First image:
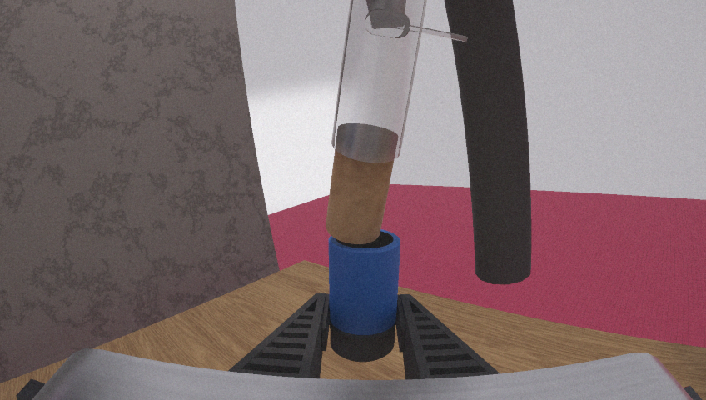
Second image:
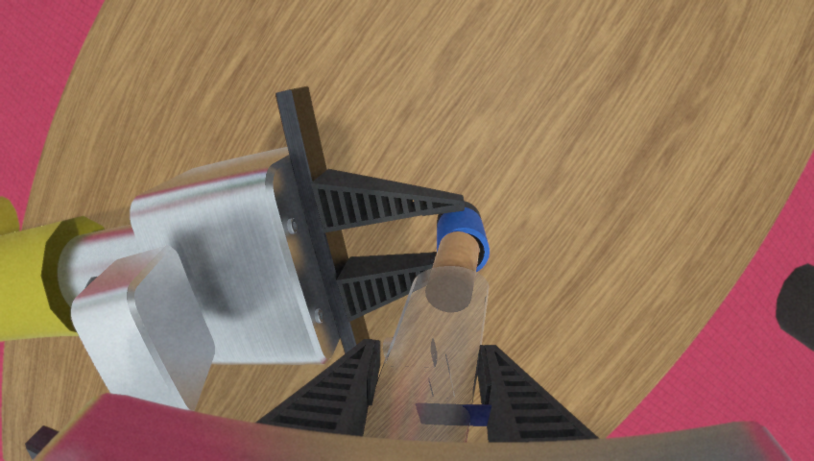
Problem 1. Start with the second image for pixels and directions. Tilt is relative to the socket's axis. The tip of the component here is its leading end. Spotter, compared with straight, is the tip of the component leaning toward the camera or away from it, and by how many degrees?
Toward the camera, 8°

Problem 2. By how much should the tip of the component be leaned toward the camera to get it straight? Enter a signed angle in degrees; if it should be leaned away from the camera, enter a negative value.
-8°

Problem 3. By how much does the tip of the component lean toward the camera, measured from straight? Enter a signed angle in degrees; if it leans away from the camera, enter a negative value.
8°

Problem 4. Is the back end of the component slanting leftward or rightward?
It slants leftward.

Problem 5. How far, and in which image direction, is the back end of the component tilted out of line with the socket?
11° to the left

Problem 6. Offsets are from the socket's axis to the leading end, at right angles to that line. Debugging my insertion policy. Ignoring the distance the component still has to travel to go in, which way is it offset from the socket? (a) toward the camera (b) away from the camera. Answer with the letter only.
a

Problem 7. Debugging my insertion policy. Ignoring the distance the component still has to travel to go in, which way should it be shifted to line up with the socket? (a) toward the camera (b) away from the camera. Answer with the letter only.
b

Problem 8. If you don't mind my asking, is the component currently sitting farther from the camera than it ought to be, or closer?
closer

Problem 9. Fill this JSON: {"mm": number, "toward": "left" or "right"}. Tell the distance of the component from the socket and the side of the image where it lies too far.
{"mm": 1.1, "toward": "left"}
